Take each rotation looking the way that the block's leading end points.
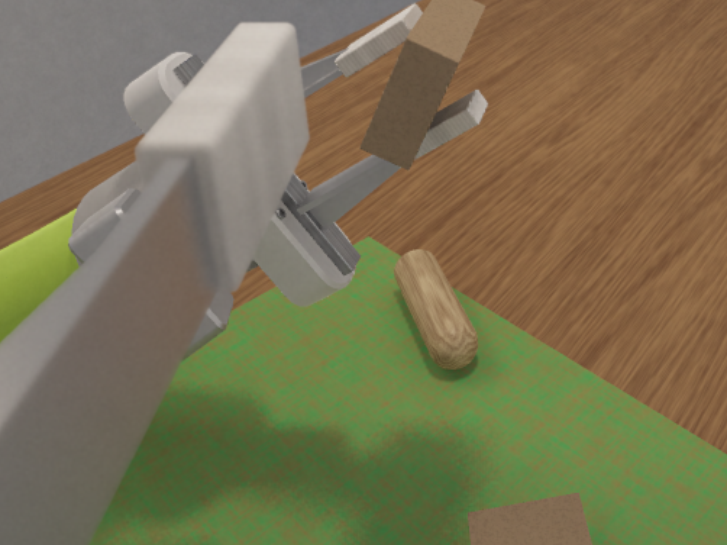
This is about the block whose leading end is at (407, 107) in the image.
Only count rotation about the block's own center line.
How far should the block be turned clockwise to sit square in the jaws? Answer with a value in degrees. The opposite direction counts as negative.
-31
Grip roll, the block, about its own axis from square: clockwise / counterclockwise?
clockwise
